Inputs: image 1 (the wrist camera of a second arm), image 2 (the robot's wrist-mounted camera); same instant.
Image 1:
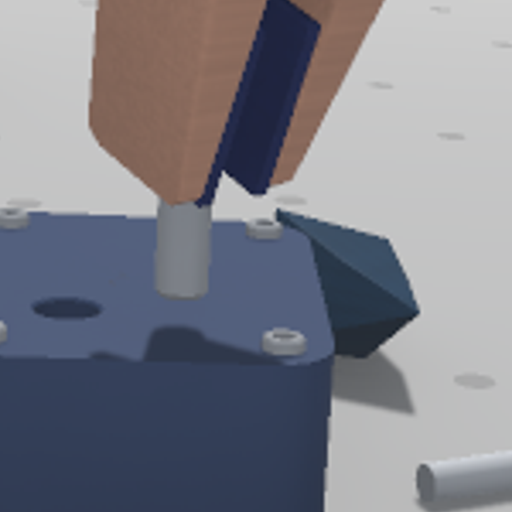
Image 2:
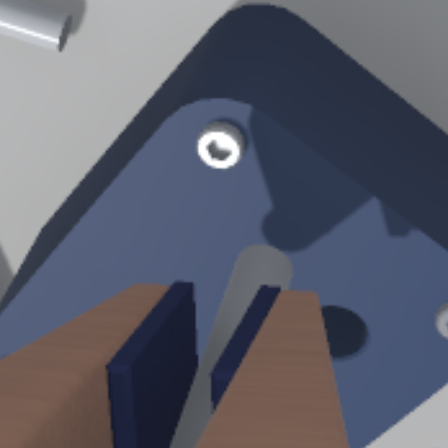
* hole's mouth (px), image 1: (66, 308)
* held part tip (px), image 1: (181, 296)
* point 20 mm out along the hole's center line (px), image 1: (69, 122)
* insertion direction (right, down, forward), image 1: [-0.07, 0.92, 0.40]
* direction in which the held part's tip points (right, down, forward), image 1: [-0.07, 0.94, 0.33]
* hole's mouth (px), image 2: (333, 334)
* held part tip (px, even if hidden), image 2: (266, 262)
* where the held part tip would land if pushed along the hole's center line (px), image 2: (271, 242)
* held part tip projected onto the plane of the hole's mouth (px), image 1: (179, 326)
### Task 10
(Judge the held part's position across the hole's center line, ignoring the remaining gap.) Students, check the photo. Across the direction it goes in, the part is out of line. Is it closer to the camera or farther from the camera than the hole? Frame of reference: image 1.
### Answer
Closer
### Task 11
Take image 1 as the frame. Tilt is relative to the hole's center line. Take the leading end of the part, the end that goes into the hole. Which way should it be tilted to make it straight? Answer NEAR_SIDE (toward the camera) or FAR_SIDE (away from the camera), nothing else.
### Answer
FAR_SIDE
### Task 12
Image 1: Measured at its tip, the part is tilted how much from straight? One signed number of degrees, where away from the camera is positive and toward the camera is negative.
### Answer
-4°
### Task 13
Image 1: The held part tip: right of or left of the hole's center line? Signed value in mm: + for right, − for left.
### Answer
12.0
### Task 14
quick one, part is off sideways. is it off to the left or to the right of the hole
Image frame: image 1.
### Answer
to the right
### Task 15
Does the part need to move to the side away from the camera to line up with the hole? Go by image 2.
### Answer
Yes
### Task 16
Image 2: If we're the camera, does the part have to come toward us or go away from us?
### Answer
away from us
